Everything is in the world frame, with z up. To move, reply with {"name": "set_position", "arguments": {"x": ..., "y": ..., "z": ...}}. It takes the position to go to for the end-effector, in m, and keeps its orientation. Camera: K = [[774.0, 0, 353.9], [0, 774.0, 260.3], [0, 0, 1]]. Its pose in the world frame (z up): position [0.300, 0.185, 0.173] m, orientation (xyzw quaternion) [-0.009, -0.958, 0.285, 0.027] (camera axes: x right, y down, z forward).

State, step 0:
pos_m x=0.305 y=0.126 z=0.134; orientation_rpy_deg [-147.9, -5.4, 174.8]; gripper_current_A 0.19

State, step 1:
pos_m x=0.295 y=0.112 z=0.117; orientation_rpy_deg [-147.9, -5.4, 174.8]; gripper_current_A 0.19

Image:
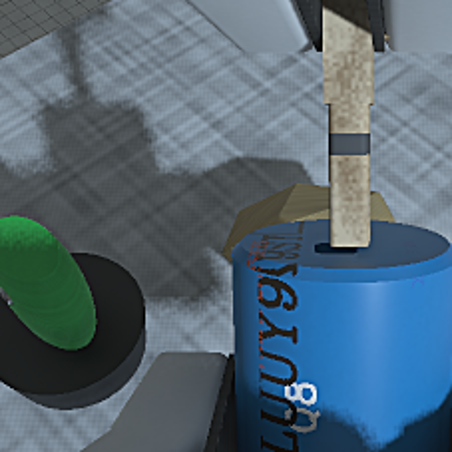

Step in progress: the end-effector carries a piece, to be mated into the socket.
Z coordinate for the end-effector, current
0.117 m
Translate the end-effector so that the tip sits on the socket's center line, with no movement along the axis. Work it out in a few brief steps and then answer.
Now at x=0.295 y=0.112 z=0.117
Move by x=0.002 y=0.000 z=0.000
x: 0.295 + 0.002 = 0.297
y: 0.112 + 0.000 = 0.112
z: 0.117 + 0.000 = 0.117
So: {"name": "set_position", "arguments": {"x": 0.297, "y": 0.112, "z": 0.117}}
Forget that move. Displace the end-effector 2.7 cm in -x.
{"name": "set_position", "arguments": {"x": 0.268, "y": 0.112, "z": 0.117}}
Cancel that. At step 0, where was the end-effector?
x=0.305 y=0.126 z=0.134
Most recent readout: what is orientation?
[-147.9, -5.4, 174.8]
